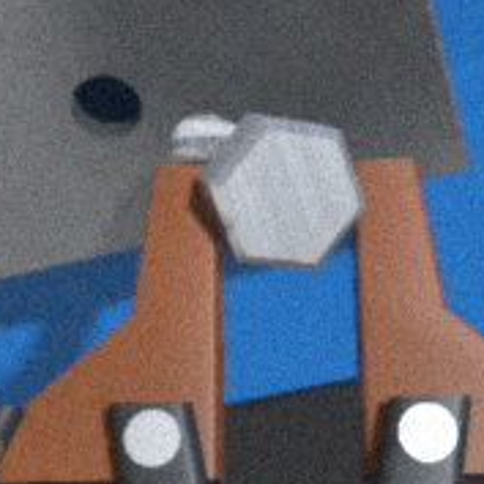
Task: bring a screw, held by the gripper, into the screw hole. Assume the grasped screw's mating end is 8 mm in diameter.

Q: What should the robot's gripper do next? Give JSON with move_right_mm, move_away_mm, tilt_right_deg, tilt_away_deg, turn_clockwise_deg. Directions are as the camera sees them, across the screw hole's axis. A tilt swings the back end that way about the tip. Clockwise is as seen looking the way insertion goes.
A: {"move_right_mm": -12.1, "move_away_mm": 4.4, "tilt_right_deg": -10, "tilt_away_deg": 27, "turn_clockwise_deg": 0}
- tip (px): (202, 147)
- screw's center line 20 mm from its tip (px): (244, 171)
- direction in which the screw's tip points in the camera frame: [-0.27, -0.15, 0.95]
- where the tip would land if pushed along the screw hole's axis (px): (208, 95)
